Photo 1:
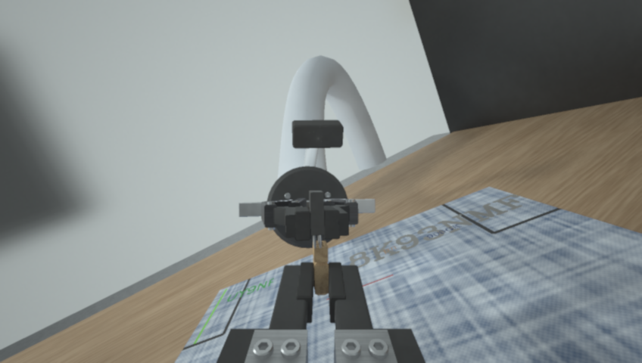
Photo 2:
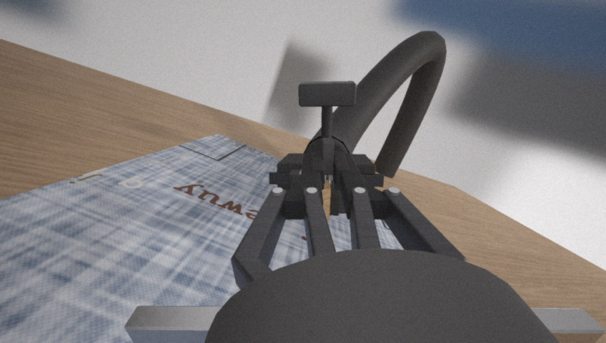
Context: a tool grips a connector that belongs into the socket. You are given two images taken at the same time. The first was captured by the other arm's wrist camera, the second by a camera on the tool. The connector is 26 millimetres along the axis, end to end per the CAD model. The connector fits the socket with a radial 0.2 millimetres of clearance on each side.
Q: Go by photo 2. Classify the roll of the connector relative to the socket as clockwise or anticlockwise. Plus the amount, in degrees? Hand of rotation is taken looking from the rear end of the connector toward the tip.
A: Hard to tell from this view: probably between 29 deg clockwise and 5 deg anticlockwise. A closer look or another angle would help.
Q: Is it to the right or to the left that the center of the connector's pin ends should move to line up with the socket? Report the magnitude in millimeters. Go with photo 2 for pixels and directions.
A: left, 1.4 mm
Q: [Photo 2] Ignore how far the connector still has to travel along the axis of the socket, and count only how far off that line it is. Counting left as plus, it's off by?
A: -1.4 mm
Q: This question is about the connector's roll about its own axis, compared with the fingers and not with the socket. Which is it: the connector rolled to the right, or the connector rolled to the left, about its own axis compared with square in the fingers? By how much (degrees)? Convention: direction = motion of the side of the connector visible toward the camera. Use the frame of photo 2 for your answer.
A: Can't tell exactly from this view: probably between 10 deg left and 24 deg right. I'd look again from closer, or from another side.
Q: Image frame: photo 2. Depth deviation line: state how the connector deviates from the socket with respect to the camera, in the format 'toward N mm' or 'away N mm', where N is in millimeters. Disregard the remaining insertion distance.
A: away 5.0 mm
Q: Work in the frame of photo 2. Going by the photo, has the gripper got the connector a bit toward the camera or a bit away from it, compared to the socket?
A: A bit away from the camera, 5.0 mm.
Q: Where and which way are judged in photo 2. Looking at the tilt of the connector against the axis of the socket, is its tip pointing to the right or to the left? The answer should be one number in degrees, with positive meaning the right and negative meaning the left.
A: 0
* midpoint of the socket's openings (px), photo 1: (320, 243)
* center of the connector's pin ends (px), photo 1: (317, 245)
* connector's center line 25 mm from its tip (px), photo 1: (316, 193)
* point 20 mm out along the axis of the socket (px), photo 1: (319, 203)
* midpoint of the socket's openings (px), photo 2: (324, 184)
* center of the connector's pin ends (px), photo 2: (326, 180)
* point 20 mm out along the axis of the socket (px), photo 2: (325, 154)
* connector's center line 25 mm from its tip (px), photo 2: (328, 142)
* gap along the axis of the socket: 0.5 mm
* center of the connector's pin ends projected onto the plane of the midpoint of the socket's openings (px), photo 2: (326, 180)
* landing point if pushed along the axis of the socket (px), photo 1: (317, 246)
